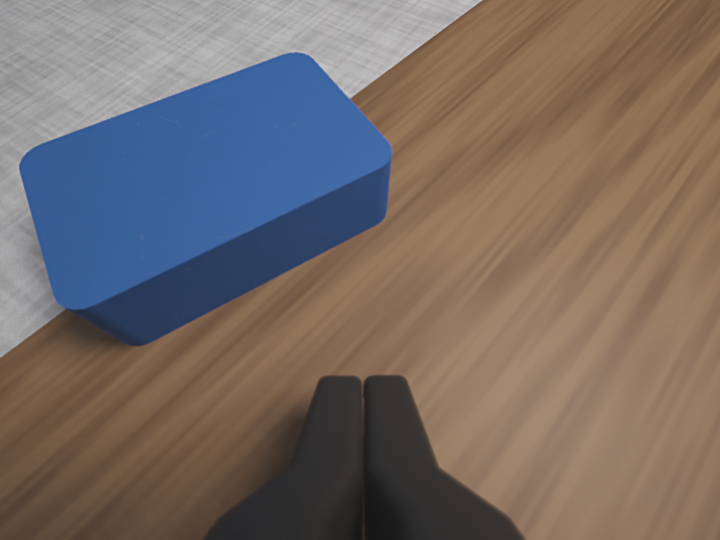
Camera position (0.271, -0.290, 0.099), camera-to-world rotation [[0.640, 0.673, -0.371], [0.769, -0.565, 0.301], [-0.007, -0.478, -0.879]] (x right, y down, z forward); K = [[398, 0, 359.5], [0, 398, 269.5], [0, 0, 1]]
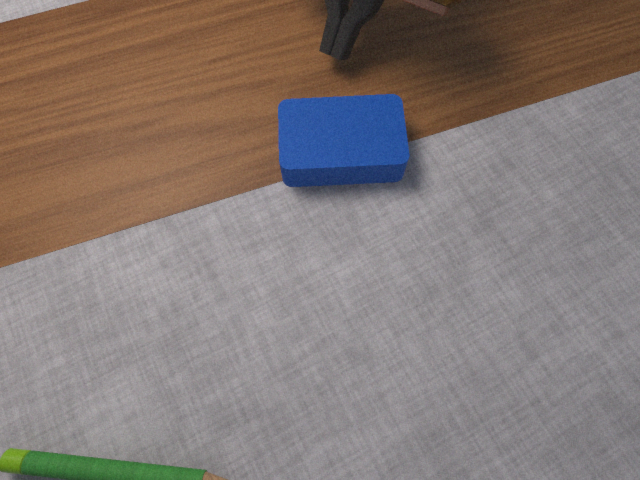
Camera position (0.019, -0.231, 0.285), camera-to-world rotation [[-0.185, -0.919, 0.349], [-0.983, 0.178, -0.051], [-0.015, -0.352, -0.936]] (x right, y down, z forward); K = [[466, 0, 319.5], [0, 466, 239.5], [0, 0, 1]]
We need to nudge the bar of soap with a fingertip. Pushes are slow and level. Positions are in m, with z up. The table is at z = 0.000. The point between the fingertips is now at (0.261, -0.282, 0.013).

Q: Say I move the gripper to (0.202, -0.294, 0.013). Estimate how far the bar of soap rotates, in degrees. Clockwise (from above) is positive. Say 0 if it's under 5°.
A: 22

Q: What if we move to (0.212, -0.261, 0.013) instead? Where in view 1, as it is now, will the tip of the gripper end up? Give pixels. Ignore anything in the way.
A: (306, 214)
